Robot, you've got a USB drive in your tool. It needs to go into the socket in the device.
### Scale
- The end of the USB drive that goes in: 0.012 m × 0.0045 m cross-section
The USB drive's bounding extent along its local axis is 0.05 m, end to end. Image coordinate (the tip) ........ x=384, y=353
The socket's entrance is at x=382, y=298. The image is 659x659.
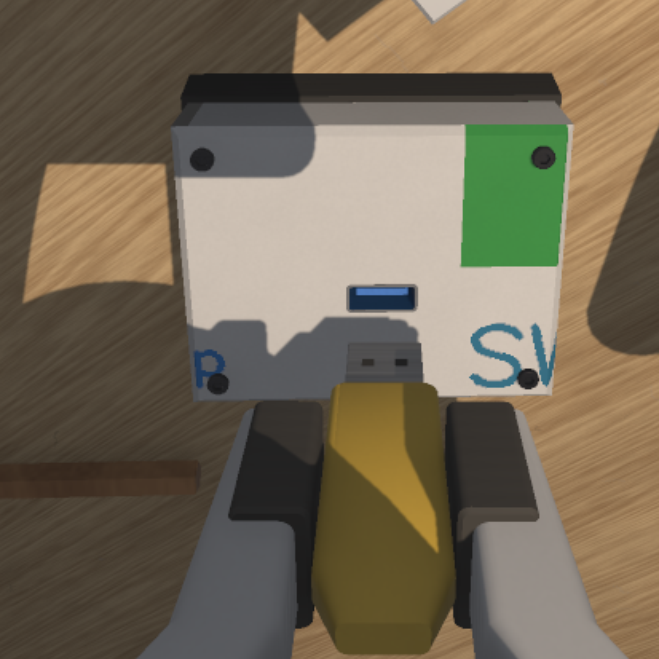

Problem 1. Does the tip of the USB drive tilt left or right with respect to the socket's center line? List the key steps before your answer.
Tip at x=384, y=353
30 mm back along its center line: x=384, y=492
If it were straight, that would be at x=391, y=492
The difference has a component of 7.5 px left
At about 7.77 px/mm, that's 7.5 / 7.77 = 1.0 mm
Its tail end leans asin(1.0 / 30) = 2° that way, so its tip points right
Answer: right
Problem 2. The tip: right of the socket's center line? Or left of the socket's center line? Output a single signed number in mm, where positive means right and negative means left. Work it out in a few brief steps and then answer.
Tip at x=384, y=353, socket at x=382, y=298
Gap along the axis ≈ 17.3 mm
Pushed straight in, it lands at x=381, y=298
Its miss has a component of 0.0 px left
Scale that way ≈ 5.34 px/mm
Offset = 0.0 / 5.34 = 0.0 mm
Answer: 0.0
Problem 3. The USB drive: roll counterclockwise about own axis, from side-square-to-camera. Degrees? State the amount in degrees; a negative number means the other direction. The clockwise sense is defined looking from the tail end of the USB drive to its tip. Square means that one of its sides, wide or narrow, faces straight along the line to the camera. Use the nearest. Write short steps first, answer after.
Across its tip, its midline runs from x=348, y=353 to x=420, y=353
Square to the camera, that would run from x=348, y=353 to x=420, y=353
So it's rolled about 0°
Answer: 0
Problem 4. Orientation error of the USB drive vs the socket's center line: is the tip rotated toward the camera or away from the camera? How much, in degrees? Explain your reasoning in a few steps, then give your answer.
If it were straight, the USB drive would be seen about 35° from end-on
It's seen about 35° from end-on
Its tail end leans 35 - 35 = 0°
Answer: 0°
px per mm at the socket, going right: 5.3
